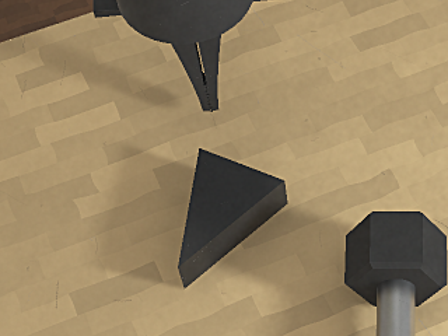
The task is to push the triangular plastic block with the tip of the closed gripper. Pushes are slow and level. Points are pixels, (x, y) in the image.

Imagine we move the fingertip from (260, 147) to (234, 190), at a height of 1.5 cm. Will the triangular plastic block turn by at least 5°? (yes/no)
no
